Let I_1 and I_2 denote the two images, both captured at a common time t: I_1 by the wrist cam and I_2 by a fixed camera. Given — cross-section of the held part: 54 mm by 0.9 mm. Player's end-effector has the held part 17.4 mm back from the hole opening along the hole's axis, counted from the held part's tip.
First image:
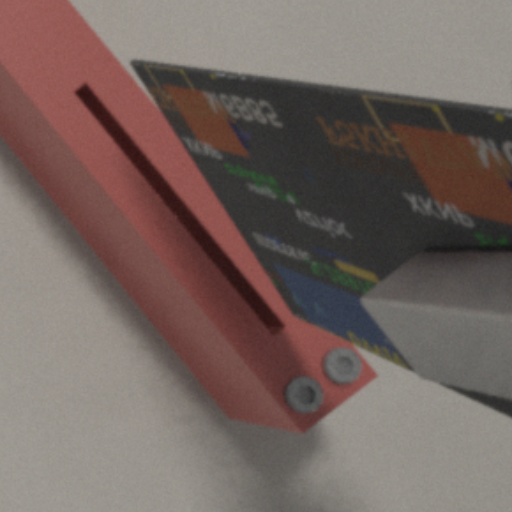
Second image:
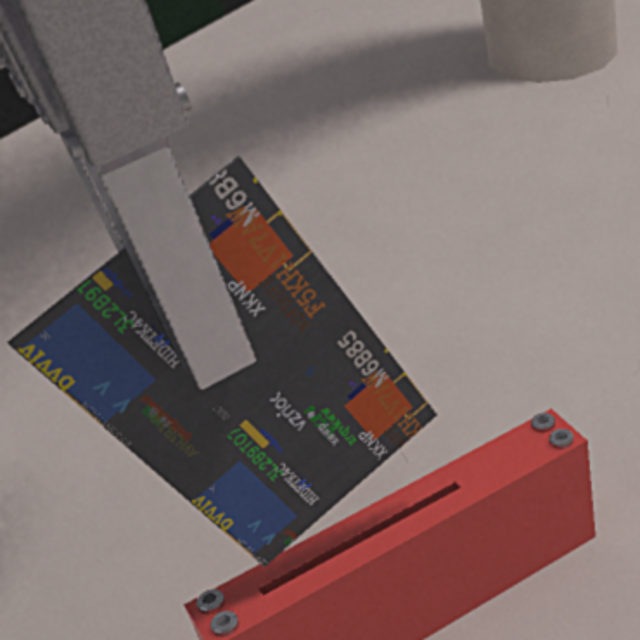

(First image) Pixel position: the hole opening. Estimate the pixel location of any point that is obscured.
(178, 207)
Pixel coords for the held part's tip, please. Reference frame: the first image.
(215, 191)
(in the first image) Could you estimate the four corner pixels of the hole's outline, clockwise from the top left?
(74, 91), (86, 82), (286, 326), (274, 335)
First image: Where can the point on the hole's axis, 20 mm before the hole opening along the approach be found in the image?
(215, 194)
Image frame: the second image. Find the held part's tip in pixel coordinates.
(352, 489)
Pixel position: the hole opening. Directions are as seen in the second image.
(362, 536)
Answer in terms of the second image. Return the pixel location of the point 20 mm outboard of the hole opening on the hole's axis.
(347, 479)
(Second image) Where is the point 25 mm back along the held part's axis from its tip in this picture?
(297, 431)
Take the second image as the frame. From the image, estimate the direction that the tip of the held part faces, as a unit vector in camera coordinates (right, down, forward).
[0.36, 0.58, 0.73]
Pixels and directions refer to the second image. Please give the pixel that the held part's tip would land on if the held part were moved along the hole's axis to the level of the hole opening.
(365, 538)
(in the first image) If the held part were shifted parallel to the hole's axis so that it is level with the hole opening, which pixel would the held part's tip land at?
(183, 203)
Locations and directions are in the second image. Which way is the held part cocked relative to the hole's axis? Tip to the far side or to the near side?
far side
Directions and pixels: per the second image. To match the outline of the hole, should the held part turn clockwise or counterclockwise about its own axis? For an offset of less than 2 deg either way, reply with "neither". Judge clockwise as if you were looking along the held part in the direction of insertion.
neither
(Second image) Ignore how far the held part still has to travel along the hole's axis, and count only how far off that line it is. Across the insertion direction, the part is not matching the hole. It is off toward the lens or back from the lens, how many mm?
Toward the lens, 1.1 mm.
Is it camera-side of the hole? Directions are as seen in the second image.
Yes.
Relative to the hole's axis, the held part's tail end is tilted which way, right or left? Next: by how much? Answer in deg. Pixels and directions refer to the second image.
19 deg left
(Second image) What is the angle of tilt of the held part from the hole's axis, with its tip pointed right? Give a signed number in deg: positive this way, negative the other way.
+19
